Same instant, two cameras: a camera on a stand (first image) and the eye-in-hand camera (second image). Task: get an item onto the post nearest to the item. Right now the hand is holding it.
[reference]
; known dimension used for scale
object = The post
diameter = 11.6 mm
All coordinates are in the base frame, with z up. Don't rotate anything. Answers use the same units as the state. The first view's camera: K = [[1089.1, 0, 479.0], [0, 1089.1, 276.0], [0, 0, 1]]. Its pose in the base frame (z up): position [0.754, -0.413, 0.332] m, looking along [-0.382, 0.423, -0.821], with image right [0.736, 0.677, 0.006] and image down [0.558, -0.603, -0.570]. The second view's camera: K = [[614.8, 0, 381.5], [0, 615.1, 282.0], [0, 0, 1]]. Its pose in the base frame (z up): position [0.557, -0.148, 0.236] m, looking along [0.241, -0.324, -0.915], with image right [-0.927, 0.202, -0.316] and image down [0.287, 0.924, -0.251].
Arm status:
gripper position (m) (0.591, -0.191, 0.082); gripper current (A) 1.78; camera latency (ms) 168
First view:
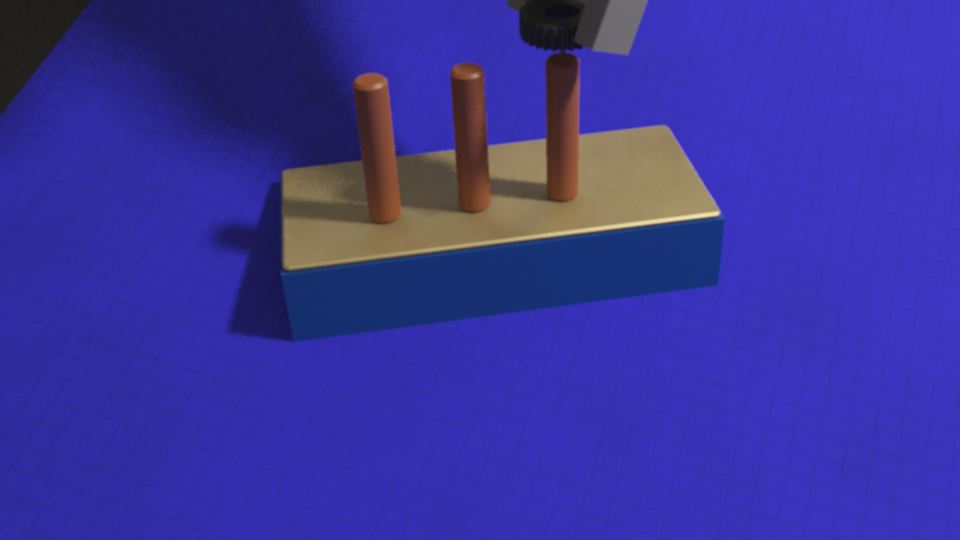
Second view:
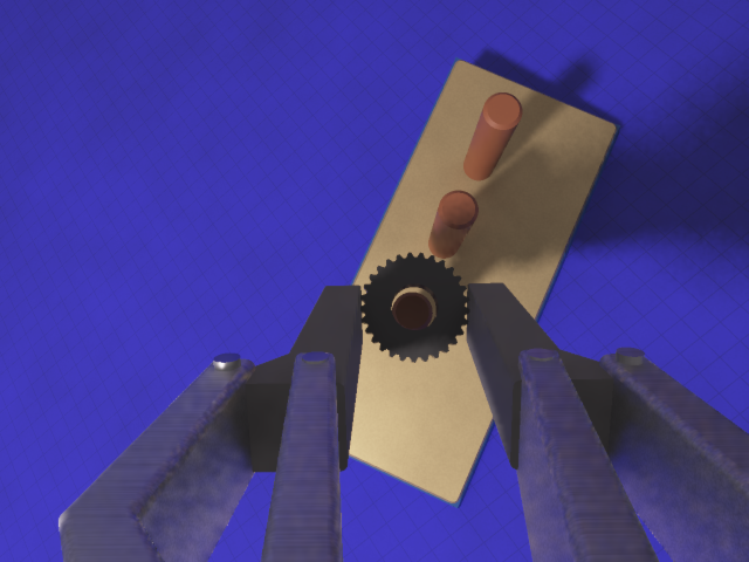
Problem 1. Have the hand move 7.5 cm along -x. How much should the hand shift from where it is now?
(-0.075, 0.000, 0.000)

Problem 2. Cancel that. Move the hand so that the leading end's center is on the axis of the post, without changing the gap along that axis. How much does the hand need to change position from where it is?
(0.000, 0.000, 0.000)
